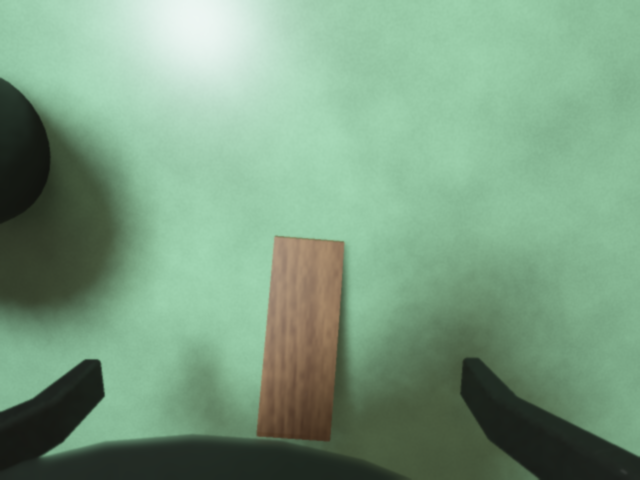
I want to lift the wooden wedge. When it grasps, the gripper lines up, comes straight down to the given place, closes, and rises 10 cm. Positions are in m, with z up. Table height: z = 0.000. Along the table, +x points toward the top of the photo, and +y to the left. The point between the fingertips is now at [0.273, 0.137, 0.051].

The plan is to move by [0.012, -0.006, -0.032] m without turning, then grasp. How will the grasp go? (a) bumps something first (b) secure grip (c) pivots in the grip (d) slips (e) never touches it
e

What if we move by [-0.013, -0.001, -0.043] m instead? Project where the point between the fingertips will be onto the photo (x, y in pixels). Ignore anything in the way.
[295, 349]

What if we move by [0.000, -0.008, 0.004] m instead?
[311, 385]

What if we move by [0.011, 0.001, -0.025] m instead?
[284, 311]

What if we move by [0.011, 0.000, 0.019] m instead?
[275, 377]
